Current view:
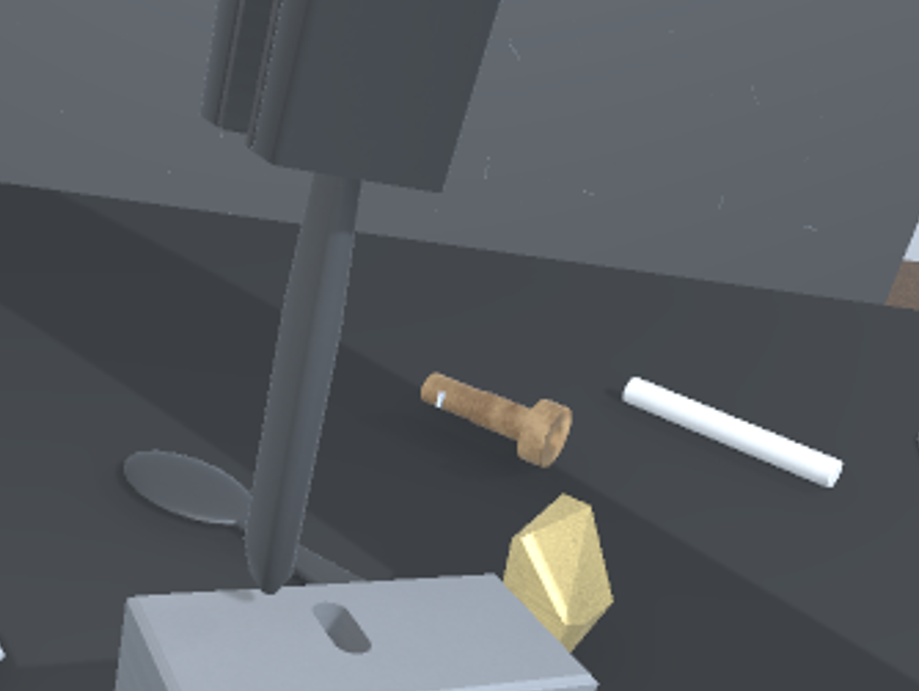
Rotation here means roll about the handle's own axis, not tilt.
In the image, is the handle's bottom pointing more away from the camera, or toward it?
Away
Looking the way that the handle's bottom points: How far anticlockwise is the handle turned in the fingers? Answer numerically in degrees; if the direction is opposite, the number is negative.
0
